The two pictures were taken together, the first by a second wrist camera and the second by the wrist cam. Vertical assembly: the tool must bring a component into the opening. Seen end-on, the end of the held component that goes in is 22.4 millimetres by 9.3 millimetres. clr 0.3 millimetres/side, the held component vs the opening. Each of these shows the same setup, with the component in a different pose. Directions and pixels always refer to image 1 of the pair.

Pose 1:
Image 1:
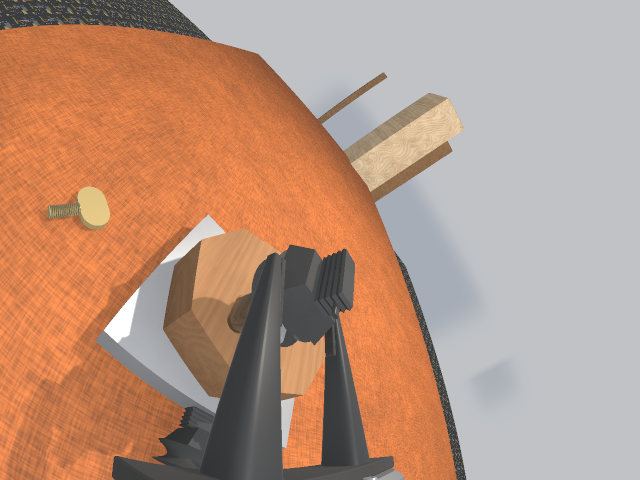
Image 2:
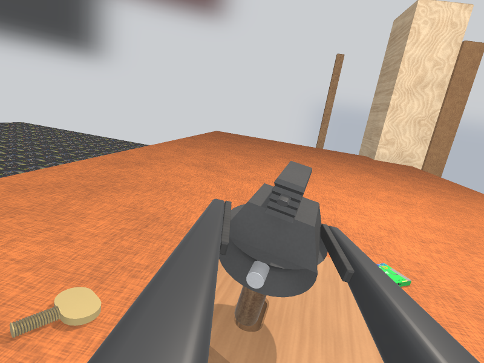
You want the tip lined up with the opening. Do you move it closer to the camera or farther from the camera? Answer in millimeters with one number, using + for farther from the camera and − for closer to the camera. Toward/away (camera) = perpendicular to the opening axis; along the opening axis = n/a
2
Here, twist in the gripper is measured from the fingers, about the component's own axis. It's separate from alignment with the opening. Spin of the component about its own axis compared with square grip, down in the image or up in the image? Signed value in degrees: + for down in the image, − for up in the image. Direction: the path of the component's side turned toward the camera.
-19
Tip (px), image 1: [241, 313]
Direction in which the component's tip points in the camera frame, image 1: [-0.83, 0.38, 0.40]

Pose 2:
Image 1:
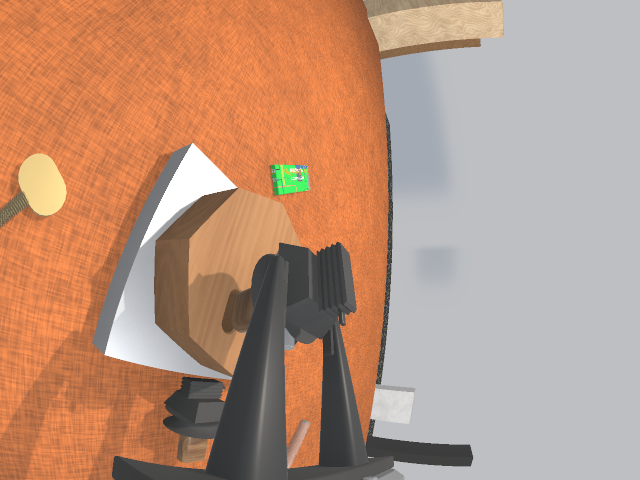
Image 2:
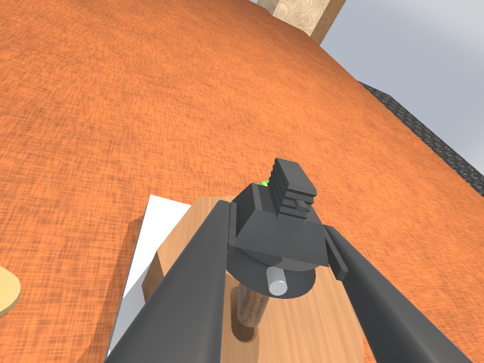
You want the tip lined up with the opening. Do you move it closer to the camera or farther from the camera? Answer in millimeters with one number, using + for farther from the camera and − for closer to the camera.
0
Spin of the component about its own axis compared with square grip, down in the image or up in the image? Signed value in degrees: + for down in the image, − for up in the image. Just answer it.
1
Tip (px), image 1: [240, 312]
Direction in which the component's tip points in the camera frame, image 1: [-0.83, 0.38, 0.40]

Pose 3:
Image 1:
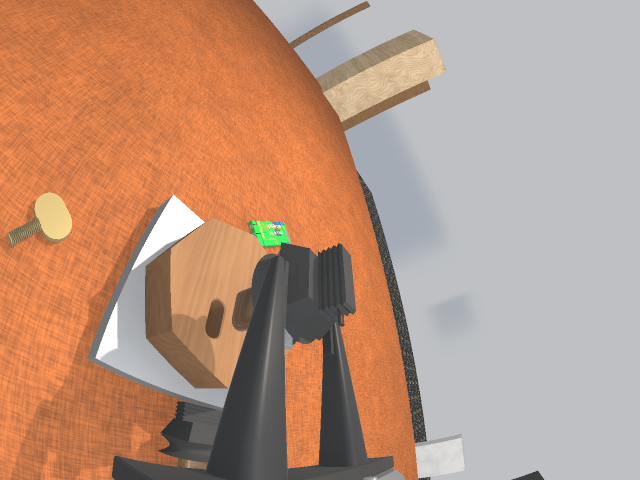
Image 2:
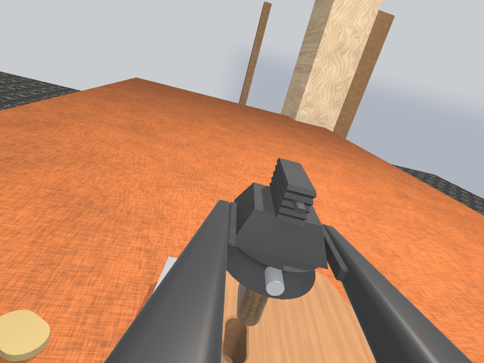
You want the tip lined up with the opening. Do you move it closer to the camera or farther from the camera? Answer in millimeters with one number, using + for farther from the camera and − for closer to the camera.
0
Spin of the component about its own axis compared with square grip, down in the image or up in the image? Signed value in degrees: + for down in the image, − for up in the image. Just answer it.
-1
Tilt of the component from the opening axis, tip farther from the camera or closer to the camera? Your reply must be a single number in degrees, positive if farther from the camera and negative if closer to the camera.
0
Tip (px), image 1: [240, 311]
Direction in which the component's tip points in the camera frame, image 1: [-0.84, 0.36, 0.41]
